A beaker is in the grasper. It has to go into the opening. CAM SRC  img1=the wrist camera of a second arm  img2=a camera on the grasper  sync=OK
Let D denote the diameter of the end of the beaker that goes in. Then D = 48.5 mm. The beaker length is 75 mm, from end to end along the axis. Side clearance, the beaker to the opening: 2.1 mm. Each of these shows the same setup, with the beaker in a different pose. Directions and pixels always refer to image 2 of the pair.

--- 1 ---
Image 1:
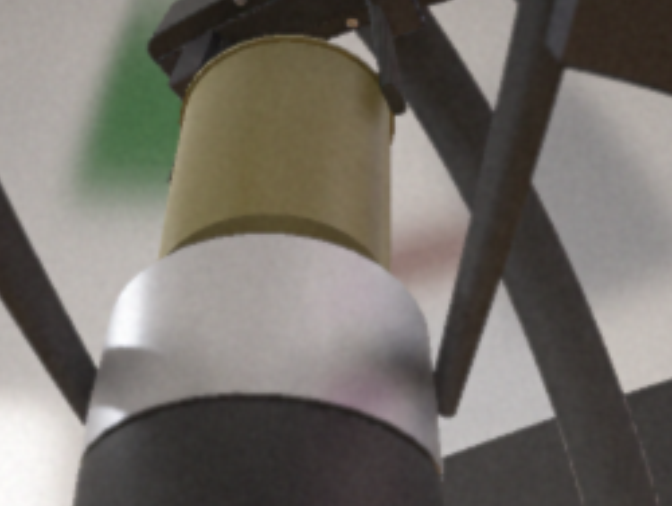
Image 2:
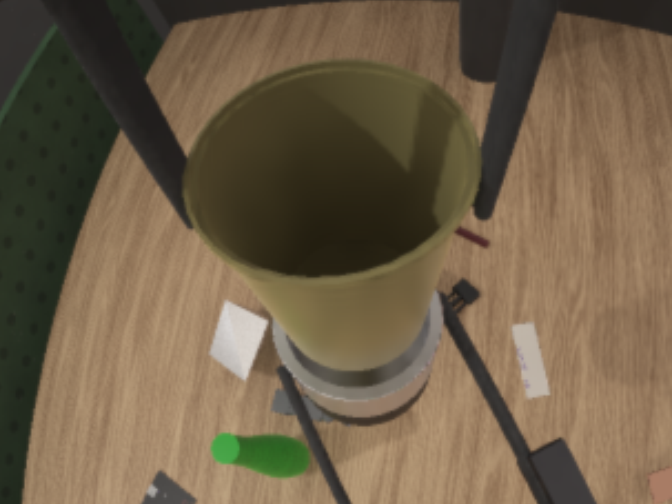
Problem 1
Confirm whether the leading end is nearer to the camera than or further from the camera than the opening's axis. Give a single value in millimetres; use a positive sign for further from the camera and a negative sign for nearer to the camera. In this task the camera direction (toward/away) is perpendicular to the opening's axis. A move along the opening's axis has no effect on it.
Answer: 0.0

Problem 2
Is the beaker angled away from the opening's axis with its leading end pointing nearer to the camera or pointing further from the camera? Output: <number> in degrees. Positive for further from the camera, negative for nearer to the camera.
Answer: 0
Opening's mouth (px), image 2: (356, 316)
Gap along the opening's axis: 13.4 mm

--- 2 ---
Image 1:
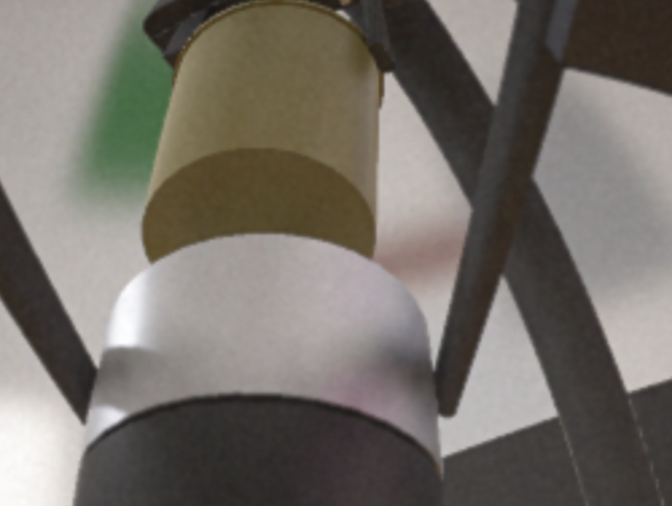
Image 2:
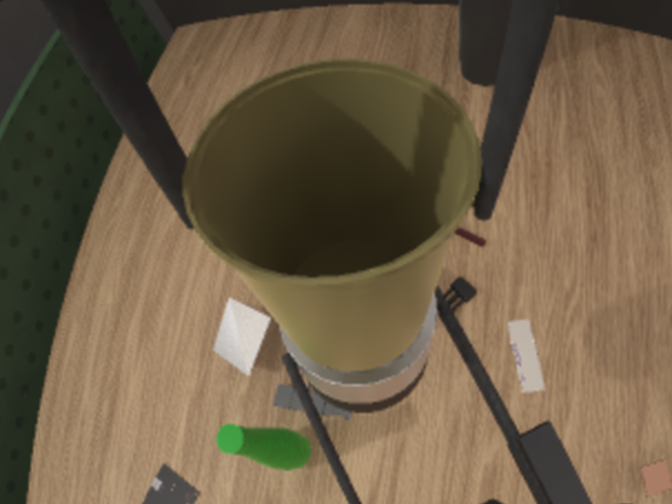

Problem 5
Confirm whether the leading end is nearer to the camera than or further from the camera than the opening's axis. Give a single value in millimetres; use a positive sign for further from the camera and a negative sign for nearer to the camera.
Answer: -8.2

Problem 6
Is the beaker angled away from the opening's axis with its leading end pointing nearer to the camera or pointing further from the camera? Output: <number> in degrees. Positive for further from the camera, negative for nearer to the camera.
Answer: 0
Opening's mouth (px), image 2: (356, 307)
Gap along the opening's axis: 24.7 mm

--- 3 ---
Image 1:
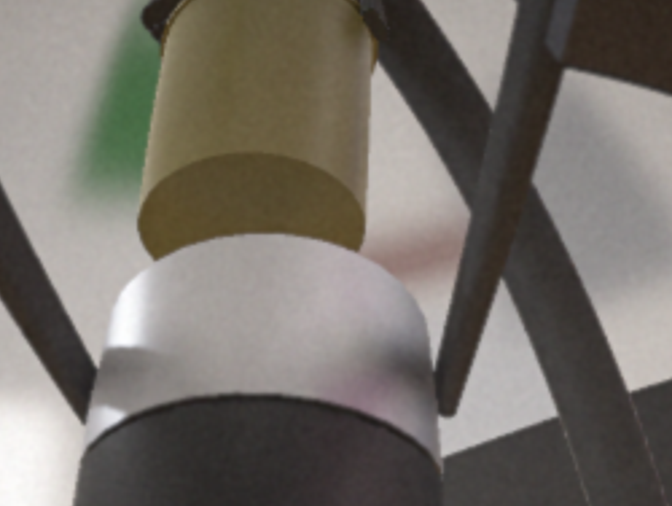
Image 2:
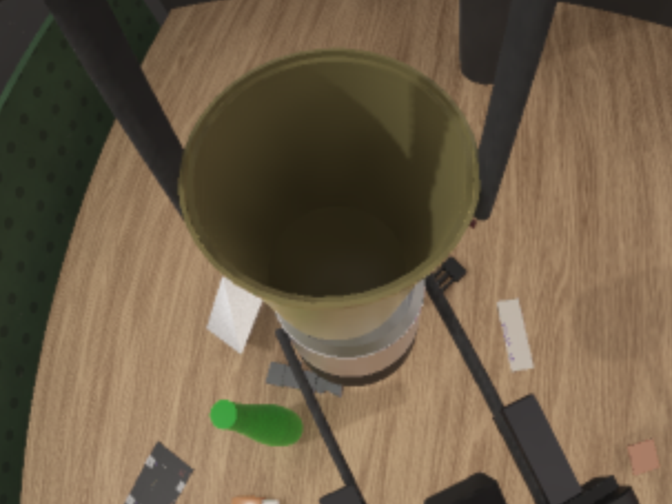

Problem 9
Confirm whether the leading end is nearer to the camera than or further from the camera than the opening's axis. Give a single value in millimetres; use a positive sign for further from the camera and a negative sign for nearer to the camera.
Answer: -7.3

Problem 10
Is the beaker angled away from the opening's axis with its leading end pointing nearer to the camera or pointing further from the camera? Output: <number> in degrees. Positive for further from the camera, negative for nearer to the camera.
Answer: 9
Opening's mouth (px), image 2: (347, 283)
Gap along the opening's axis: 29.6 mm

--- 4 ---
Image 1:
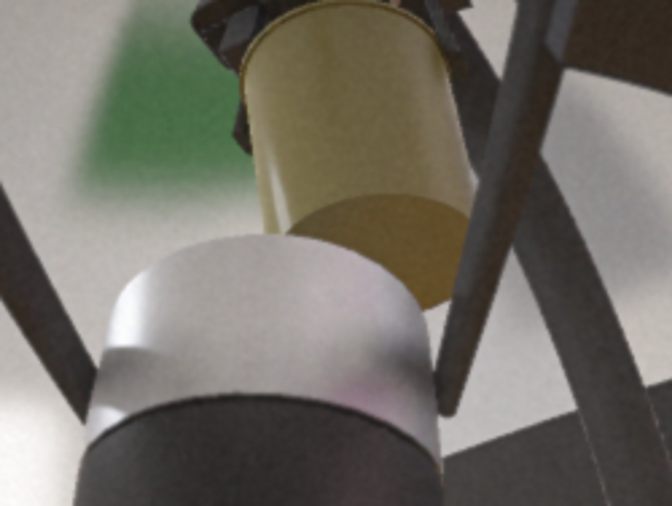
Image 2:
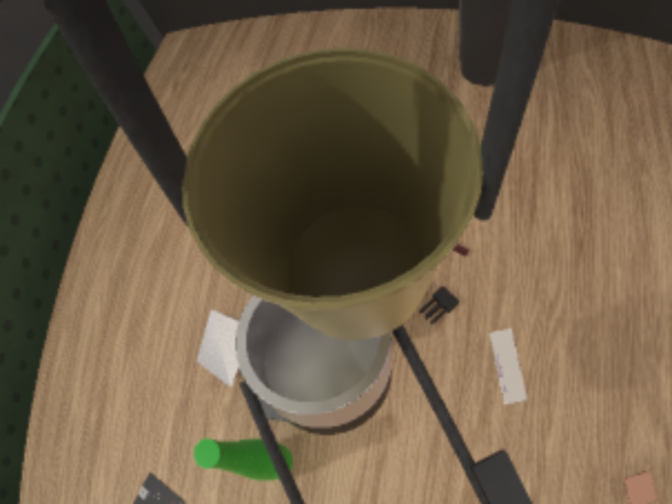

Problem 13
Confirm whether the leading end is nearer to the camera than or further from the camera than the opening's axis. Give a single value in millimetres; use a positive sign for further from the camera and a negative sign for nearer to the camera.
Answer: 7.1

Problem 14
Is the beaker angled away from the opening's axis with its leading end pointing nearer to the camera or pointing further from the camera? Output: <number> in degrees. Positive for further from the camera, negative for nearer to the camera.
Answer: 10
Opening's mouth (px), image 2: (311, 335)
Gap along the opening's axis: 28.6 mm
